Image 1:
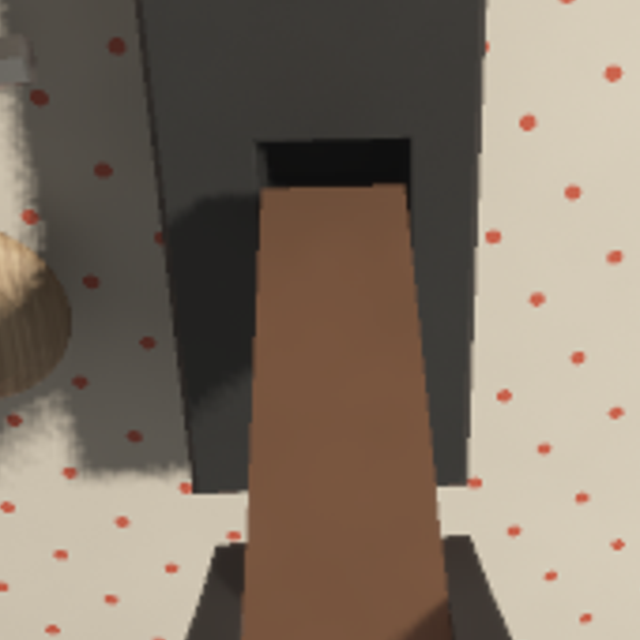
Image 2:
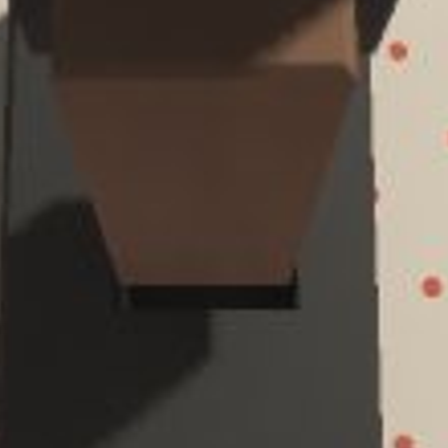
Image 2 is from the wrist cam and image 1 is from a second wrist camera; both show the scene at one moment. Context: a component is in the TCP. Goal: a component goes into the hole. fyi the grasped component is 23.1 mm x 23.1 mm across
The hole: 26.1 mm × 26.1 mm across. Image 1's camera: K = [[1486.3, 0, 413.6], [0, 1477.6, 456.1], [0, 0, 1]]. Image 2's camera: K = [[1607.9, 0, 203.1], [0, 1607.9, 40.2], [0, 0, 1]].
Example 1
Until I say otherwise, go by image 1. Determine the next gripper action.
It's lined up and straight, so slide it straight in.
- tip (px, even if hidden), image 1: (335, 245)
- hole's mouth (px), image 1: (334, 209)
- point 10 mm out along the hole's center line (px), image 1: (335, 239)
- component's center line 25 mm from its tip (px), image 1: (337, 330)
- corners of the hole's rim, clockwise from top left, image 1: (254, 143), (410, 139), (409, 270), (263, 274)
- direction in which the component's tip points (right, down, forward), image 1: [-0.06, -0.64, 0.77]
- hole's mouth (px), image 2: (205, 219)
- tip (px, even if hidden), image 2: (204, 204)
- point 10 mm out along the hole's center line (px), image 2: (205, 206)
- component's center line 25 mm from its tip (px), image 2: (204, 165)
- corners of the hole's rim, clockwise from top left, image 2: (118, 133), (292, 133), (295, 308), (115, 308)
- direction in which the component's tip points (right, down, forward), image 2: [0.00, 0.29, 0.96]
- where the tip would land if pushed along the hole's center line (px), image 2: (204, 220)
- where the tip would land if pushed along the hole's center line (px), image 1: (334, 209)
